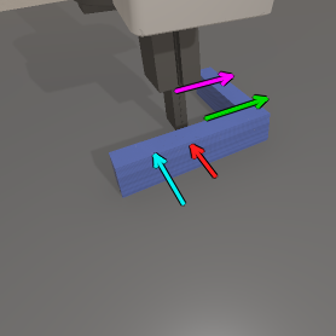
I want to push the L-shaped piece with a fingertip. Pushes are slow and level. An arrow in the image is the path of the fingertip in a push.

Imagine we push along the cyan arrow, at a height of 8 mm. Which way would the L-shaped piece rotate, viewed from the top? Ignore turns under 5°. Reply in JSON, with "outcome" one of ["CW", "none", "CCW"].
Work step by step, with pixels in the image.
The push goes from [183, 203] to [155, 155].
In the image, it goes mostly up.
The center of mass is at [209, 123]. Projected to the push's height, it's at [209, 128].
The push's line passes left of the center of mass.
Pushing up, left of the center of mass, turns it clockwise.
Answer: {"outcome": "CW"}
